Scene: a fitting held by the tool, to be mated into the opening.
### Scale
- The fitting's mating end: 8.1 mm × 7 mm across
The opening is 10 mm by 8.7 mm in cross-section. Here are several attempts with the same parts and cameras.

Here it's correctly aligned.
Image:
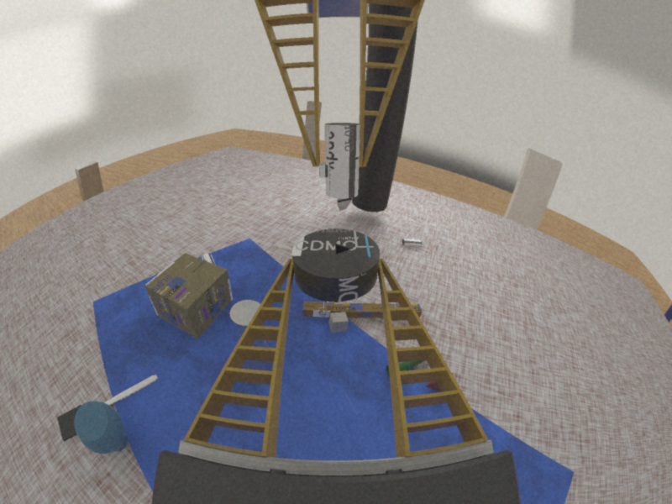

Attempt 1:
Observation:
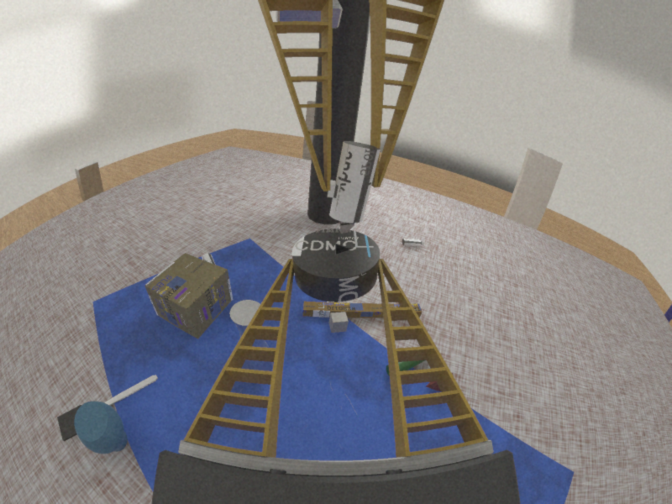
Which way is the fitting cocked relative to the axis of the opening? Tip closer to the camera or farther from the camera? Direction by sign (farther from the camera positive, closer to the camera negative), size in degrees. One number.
-1.0

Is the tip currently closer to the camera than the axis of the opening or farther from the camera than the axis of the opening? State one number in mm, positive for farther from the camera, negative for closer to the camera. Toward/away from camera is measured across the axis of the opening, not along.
-11
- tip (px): (342, 232)
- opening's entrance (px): (341, 248)
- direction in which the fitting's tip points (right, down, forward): [-0.18, 0.82, 0.54]

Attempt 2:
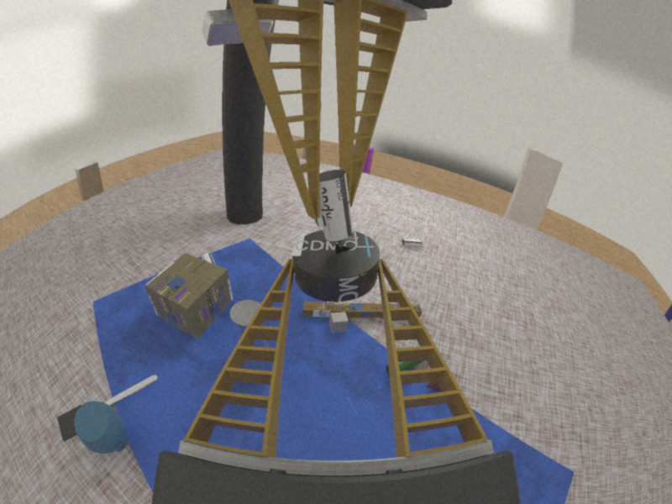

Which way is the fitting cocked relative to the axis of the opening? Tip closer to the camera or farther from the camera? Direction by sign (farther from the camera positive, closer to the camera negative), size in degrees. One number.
7.0

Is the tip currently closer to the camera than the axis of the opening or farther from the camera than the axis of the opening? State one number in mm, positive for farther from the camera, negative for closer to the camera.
2
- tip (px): (341, 245)
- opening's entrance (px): (341, 248)
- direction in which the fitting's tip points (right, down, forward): [0.14, 0.75, 0.65]

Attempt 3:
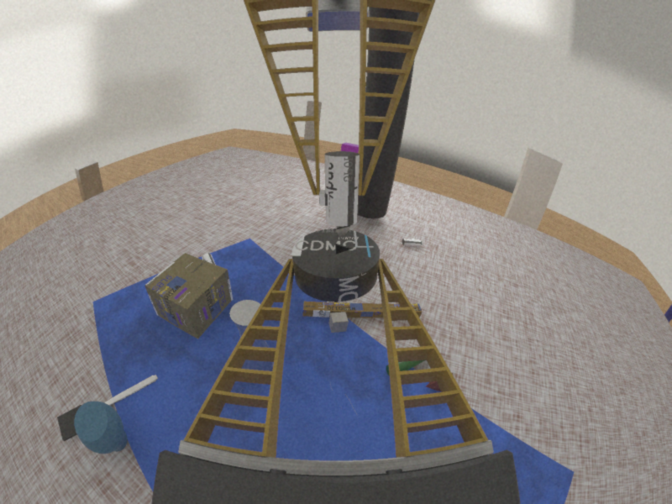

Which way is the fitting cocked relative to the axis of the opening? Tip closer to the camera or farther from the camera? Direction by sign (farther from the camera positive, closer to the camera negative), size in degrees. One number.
0.0

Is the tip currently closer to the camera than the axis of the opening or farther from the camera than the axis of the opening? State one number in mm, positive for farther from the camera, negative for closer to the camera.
-2
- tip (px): (341, 234)
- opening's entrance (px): (341, 248)
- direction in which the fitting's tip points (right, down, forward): [0.00, 0.83, 0.56]

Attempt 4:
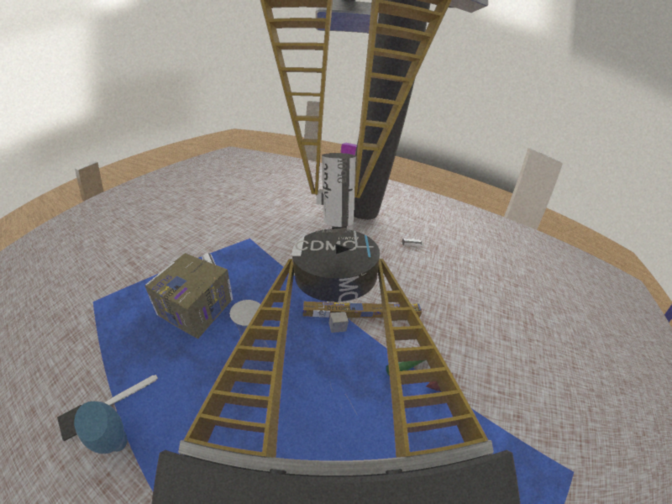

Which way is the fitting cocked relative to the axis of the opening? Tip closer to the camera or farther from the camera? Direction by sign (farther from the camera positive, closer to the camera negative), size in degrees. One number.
0.0

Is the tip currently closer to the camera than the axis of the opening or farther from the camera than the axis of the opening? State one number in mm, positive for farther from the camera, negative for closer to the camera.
0
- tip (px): (338, 235)
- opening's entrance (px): (341, 248)
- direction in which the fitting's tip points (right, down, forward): [0.00, 0.83, 0.56]

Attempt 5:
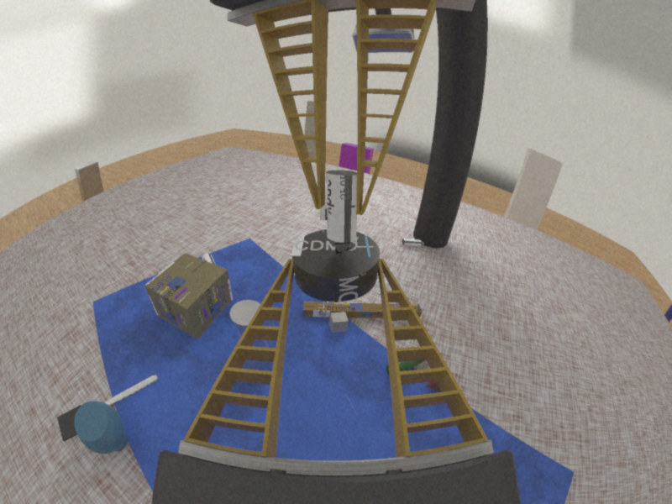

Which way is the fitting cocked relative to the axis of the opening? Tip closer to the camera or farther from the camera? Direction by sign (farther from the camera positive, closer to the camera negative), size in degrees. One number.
-4.1

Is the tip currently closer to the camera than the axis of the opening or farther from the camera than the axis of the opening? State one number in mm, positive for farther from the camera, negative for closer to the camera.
-3
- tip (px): (341, 250)
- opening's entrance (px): (341, 248)
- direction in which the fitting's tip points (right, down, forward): [0.00, 0.87, 0.50]

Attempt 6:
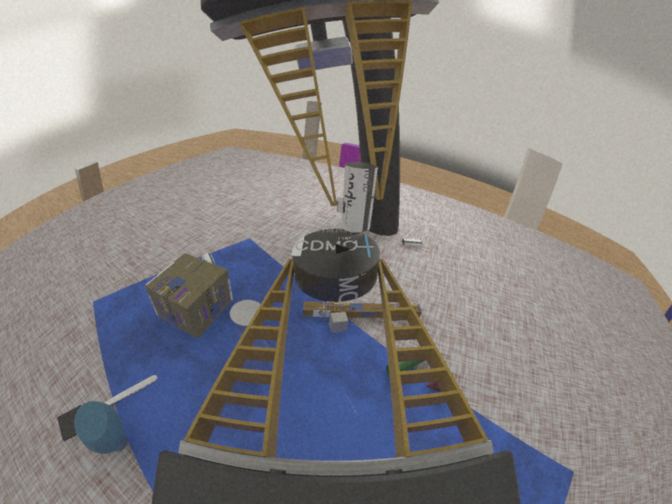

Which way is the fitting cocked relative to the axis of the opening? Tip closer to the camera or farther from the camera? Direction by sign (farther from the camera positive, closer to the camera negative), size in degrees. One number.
0.3

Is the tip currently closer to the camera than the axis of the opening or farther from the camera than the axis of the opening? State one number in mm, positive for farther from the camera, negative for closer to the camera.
5
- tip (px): (354, 239)
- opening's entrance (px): (341, 248)
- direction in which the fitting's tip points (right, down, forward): [-0.05, 0.82, 0.57]
